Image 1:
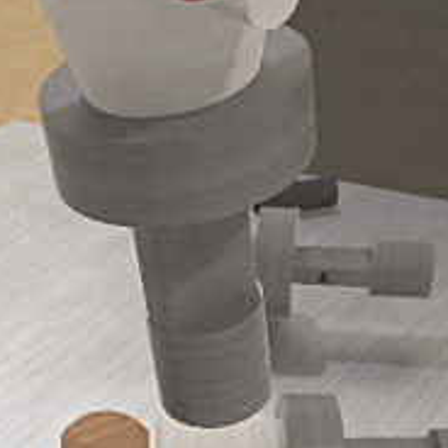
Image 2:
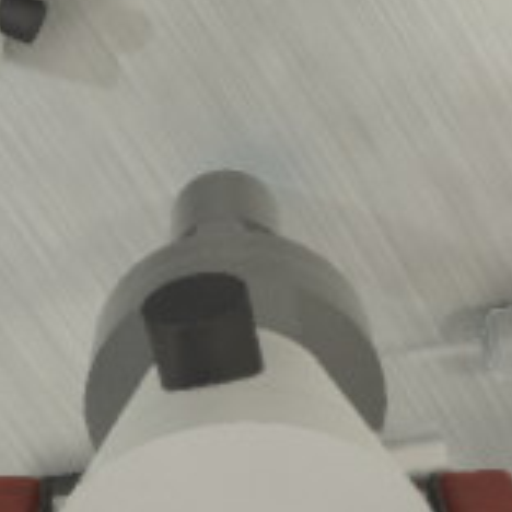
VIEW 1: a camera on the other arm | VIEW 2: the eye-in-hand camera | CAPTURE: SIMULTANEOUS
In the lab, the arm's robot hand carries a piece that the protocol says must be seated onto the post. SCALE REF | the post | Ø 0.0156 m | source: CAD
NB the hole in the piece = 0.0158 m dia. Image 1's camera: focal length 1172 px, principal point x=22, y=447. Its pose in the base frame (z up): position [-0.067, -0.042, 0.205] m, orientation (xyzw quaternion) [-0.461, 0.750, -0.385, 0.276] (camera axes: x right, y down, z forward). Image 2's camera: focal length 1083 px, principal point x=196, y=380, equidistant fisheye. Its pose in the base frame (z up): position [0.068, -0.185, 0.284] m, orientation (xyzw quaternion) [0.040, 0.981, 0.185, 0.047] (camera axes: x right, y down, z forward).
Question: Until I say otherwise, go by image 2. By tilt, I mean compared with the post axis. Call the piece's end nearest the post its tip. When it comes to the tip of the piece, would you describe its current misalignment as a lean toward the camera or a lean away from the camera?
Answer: Toward

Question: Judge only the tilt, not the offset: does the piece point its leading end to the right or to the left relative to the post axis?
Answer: left

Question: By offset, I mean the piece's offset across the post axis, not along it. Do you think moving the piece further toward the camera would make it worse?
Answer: Yes

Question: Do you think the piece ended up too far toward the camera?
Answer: Yes
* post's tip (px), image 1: x=105, y=428
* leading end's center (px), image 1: x=215, y=392
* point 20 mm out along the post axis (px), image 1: x=102, y=325
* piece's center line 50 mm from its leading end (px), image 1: x=179, y=135
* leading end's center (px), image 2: x=225, y=220
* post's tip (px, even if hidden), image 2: x=223, y=329
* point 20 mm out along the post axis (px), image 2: x=216, y=367
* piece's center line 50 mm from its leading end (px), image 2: x=233, y=371
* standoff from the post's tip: 2.1 mm
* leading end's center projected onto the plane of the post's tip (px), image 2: x=226, y=217
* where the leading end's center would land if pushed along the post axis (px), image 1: x=215, y=402
